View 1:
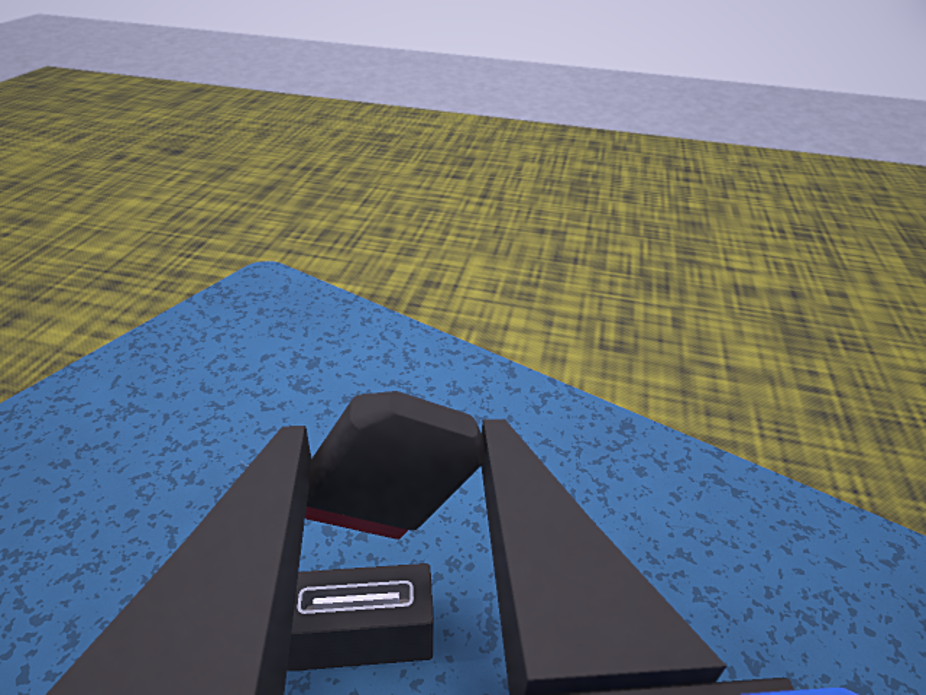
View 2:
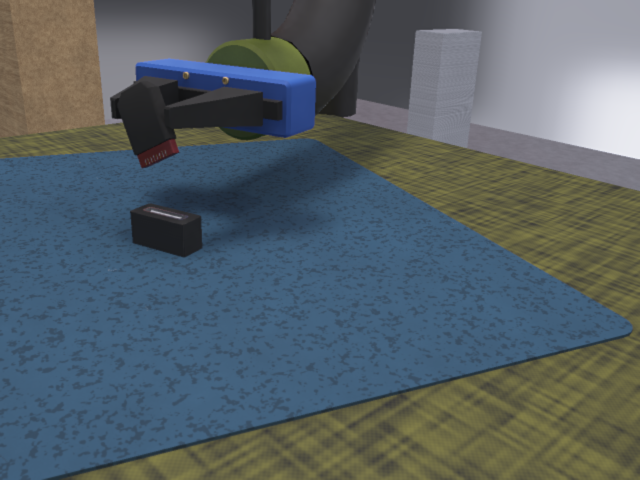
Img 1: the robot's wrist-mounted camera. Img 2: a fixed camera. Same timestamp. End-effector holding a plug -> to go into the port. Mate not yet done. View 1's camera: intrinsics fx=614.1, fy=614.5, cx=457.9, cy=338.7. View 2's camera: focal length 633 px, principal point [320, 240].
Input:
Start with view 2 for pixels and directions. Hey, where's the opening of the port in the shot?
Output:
[165, 213]

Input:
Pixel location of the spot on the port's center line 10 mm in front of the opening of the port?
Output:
[164, 198]

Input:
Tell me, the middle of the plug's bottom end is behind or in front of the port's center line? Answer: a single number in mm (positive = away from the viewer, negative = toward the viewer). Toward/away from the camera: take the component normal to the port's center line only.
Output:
-1.3

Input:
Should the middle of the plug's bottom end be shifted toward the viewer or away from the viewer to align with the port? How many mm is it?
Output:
away, 1.3 mm

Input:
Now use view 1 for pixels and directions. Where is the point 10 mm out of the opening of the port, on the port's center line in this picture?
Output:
[353, 578]

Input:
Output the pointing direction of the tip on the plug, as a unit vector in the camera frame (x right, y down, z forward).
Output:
[-0.50, 0.64, 0.59]

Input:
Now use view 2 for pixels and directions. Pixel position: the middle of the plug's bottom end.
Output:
[160, 160]

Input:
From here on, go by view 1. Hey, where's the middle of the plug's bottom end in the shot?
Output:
[347, 518]

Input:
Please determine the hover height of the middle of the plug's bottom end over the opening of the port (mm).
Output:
35.1 mm

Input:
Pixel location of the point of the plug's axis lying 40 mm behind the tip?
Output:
[418, 433]

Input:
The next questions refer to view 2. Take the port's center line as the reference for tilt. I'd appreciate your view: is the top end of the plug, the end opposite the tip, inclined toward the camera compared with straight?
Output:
No

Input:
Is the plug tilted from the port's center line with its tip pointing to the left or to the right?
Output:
right

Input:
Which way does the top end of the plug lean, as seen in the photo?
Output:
Left

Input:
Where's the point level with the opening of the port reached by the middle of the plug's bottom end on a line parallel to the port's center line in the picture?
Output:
[163, 213]

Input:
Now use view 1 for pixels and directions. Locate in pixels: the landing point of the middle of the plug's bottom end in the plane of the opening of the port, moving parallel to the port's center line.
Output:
[356, 591]

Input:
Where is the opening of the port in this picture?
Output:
[356, 596]

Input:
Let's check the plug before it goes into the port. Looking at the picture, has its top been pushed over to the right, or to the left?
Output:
Right
